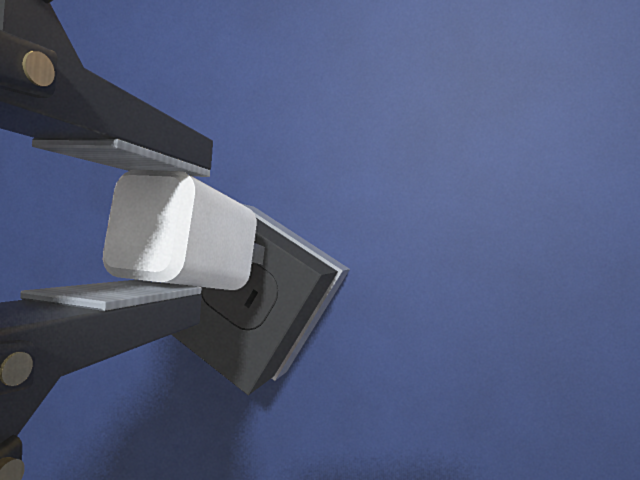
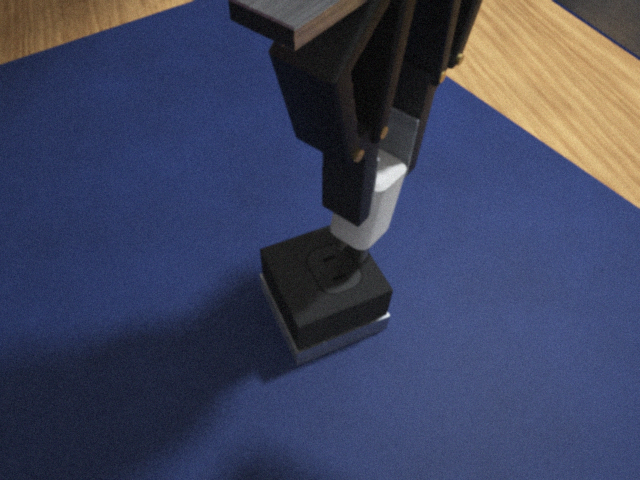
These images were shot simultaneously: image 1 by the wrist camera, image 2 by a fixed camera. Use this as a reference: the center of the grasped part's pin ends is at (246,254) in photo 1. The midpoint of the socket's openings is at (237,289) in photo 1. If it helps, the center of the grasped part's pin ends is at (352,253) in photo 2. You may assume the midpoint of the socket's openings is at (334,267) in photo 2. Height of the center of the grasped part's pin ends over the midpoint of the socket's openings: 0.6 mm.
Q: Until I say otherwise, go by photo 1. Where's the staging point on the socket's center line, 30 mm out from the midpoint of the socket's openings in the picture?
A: (192,297)
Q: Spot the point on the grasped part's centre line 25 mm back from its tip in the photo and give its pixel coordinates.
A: (213,243)
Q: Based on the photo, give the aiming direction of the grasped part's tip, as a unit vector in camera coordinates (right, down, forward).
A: [0.25, 0.16, 0.96]
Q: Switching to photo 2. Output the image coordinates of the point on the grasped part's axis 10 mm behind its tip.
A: (356,240)
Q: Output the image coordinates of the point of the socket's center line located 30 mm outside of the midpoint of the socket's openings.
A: (337,231)
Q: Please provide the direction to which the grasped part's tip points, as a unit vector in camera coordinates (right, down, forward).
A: [-0.12, 0.67, 0.73]
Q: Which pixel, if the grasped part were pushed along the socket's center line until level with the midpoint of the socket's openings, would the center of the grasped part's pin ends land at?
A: (352,254)
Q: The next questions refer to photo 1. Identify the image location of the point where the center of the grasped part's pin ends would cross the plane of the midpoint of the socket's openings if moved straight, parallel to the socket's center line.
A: (246,254)
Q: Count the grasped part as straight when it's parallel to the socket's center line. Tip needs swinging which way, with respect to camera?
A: Toward the camera.
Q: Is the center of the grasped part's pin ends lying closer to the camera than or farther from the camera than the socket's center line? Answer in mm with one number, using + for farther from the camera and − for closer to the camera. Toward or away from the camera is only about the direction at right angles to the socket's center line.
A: -5
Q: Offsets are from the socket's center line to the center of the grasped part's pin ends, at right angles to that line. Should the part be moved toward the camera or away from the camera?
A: away from the camera
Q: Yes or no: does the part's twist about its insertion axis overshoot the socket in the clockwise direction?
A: No
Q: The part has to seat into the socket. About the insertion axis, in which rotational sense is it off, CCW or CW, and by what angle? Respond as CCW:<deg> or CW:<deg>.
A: CCW:28
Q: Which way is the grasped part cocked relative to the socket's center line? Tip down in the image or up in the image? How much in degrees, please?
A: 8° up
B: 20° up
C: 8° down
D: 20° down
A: C
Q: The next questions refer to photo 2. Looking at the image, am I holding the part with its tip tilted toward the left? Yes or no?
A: Yes
